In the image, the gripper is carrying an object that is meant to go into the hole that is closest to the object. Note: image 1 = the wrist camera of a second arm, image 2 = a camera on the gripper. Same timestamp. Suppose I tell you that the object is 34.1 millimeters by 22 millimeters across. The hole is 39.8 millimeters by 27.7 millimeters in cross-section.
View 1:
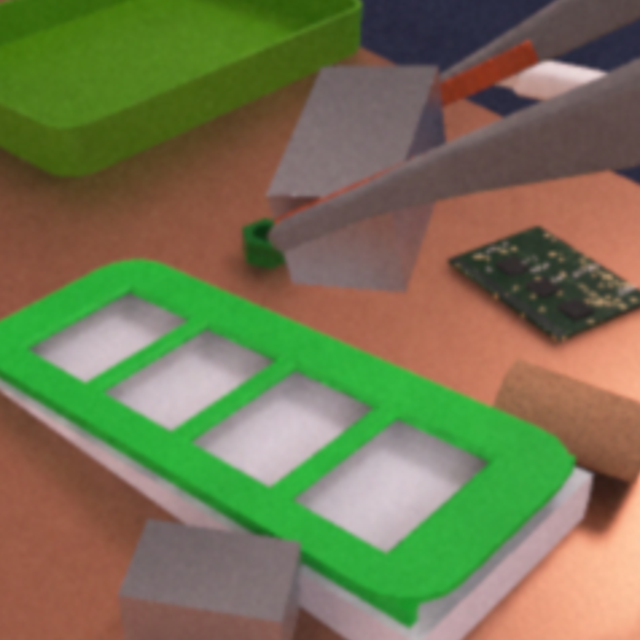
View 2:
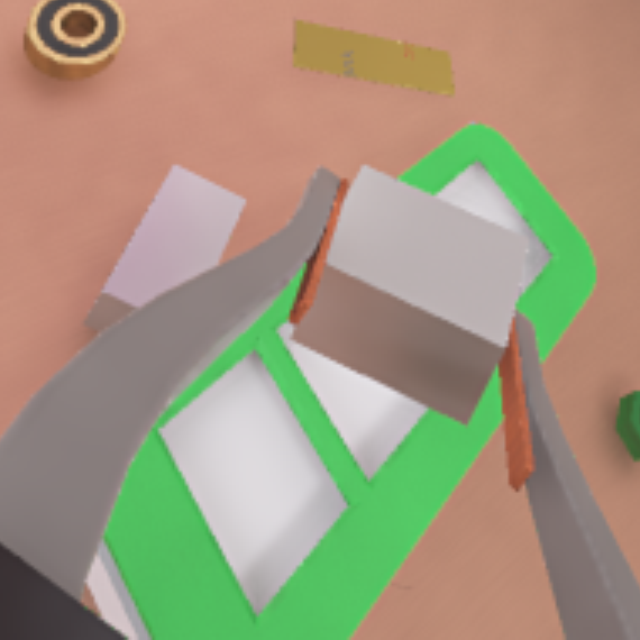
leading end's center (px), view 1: [372, 221]
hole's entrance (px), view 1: [392, 475]
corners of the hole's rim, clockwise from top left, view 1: [290, 495], [397, 412], [492, 456], [386, 549]
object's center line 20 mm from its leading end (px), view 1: [356, 139]
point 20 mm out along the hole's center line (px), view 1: [393, 406]
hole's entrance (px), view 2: [258, 466]
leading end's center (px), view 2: [397, 325]
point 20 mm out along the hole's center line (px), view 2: [296, 437]
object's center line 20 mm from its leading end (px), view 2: [424, 256]
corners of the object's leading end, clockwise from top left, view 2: [338, 241], [494, 313], [467, 426], [290, 340]
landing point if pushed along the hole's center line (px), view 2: [257, 440]
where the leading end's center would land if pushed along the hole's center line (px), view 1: [372, 480]
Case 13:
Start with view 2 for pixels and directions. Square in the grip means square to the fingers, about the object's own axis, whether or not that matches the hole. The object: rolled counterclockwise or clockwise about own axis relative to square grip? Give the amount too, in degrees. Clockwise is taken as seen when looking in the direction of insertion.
clockwise, 1 degree
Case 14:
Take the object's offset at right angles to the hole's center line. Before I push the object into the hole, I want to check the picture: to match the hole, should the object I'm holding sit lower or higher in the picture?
lower
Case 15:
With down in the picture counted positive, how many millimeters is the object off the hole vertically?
-4.6 mm
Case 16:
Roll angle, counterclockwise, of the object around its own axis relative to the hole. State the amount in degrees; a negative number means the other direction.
22
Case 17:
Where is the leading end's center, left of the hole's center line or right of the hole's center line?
left
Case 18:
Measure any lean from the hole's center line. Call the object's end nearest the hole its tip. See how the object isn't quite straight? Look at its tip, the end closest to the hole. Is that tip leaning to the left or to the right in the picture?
Right
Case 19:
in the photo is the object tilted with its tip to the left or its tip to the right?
right
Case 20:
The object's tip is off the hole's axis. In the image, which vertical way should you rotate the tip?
Up
